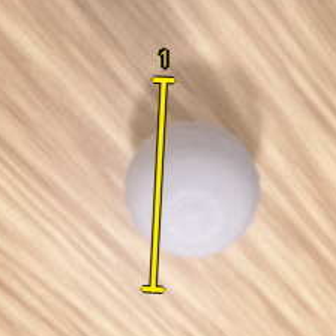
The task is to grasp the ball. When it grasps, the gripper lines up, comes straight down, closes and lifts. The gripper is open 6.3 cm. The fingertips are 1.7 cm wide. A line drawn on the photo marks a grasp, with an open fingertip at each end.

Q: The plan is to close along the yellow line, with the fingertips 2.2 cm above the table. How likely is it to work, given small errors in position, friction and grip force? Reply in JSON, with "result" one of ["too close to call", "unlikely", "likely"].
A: {"result": "likely"}
